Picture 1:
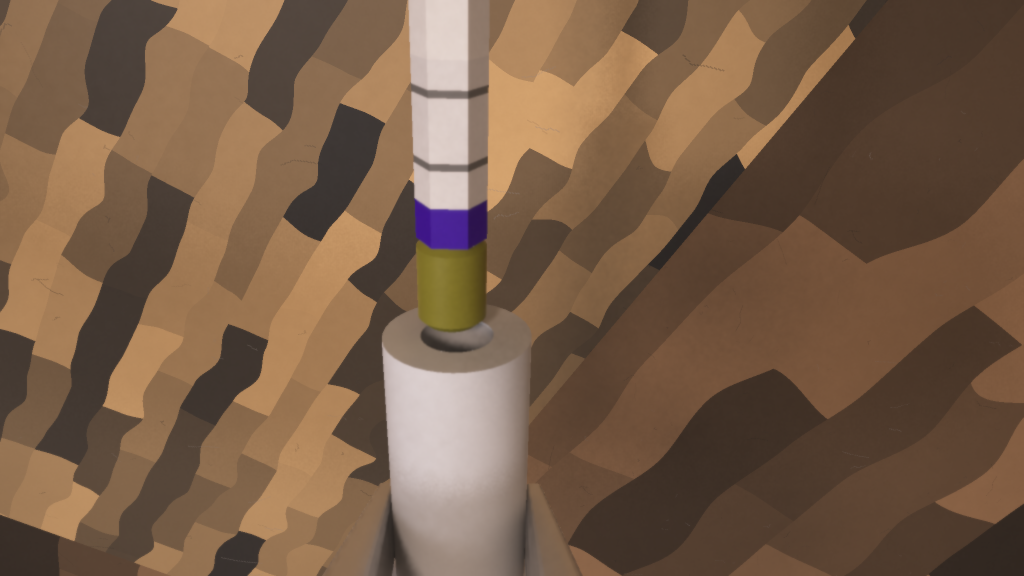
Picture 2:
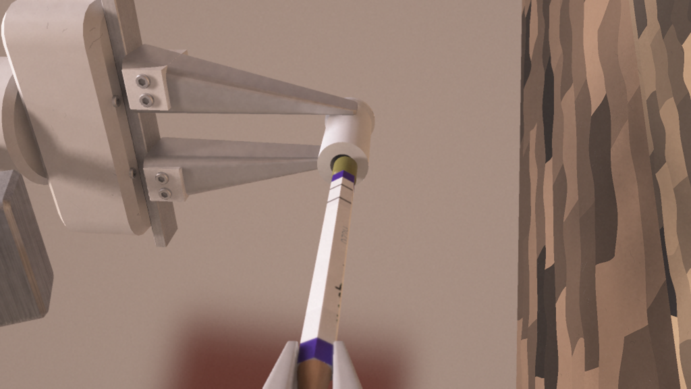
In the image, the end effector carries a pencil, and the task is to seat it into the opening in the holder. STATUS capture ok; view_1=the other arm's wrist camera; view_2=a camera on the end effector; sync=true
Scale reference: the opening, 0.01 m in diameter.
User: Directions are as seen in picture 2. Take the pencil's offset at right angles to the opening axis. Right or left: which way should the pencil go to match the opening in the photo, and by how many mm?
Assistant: Left, 1 mm

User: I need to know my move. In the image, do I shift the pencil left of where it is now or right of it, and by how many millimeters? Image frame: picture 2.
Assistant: Left of it, 1 mm

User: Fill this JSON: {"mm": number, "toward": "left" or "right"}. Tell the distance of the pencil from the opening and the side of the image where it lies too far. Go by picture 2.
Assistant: {"mm": 1, "toward": "right"}

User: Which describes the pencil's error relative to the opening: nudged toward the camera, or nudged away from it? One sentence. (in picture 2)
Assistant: It's nudged toward the camera.

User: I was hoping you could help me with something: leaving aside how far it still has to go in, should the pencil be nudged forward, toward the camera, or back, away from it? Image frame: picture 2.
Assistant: back

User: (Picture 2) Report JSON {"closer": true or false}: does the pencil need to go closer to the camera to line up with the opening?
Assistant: {"closer": false}
